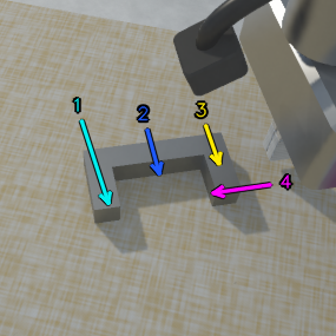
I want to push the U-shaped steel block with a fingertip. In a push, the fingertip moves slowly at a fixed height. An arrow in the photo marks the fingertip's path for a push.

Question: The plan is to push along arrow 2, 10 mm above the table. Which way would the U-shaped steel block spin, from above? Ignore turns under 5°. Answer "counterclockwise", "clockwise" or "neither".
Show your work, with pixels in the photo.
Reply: The push goes from (147, 130) to (159, 173).
In the photo, it goes mostly down.
The center of mass is at (157, 169).
The push's line passes through the center of mass.
Pushing down, through the center of mass, slides it with almost no turn.
Answer: neither
